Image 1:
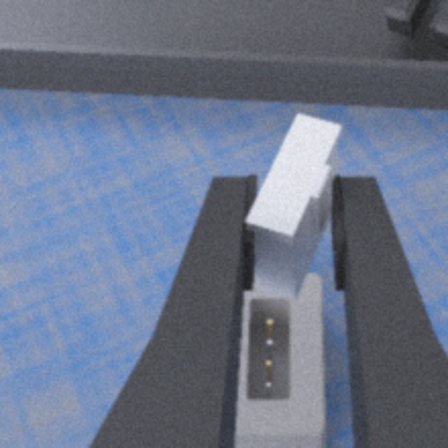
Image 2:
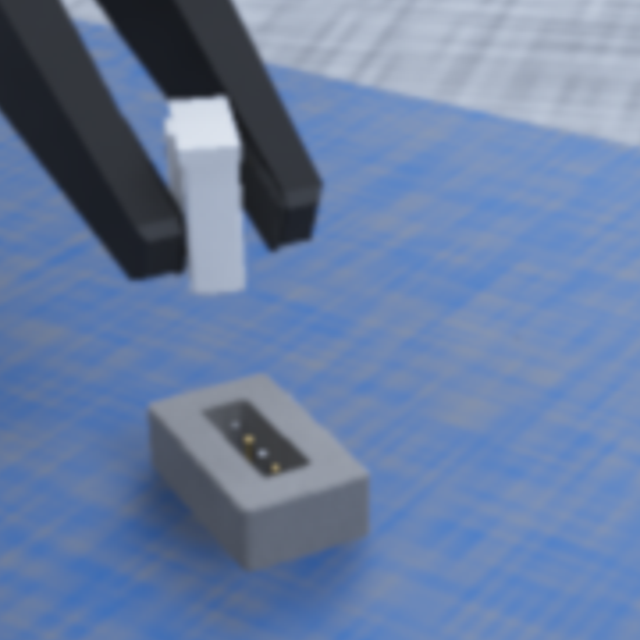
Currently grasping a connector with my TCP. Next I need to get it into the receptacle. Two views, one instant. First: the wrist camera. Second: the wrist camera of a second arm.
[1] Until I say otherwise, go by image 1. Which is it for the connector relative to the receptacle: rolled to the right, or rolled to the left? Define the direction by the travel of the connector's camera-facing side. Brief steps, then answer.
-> Across its leading end, its midline runs from (278, 237) to (317, 249)
Matched to the receptacle, that would run from (277, 244) to (318, 243)
So it's rolled about 21° to the left
Answer: Left
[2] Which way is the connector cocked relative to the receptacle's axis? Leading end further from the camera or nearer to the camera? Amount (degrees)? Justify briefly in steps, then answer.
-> If it were straight, the connector would be seen about 39° from end-on
It's seen about 34° from end-on
Its top leans 39 - 34 = 5° nearer to the camera, so its leading end points further from the camera
Answer: 5° further
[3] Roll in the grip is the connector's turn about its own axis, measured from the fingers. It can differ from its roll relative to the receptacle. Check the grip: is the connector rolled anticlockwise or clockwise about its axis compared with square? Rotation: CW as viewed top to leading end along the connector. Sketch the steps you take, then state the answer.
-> Across its leading end, its midline runs from (278, 237) to (317, 249)
Square in the fingers, that would run from (277, 244) to (318, 243)
So it's rolled about 21° clockwise
Answer: Clockwise
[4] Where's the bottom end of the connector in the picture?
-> (298, 243)
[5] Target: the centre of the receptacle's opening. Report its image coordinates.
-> (269, 347)
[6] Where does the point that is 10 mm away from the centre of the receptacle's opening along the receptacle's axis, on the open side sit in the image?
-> (268, 311)
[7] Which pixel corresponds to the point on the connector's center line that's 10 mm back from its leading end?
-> (296, 206)
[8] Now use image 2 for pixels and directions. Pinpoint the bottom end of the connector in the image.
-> (213, 267)
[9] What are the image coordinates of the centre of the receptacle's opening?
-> (254, 437)
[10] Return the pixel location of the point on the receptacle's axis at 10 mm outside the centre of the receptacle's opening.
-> (252, 373)
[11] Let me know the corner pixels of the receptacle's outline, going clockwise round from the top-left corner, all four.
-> (198, 410), (246, 397), (313, 464), (263, 479)
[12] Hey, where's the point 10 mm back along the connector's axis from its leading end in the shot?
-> (208, 191)
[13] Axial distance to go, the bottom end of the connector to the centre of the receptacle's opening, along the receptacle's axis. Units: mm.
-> 27.0 mm
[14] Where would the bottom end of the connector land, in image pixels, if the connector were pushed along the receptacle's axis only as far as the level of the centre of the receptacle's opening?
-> (223, 447)
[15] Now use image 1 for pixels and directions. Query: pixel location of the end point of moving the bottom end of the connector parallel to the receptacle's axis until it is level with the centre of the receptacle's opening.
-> (297, 345)
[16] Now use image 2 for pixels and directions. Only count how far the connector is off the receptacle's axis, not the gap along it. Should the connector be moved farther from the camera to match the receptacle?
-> Yes
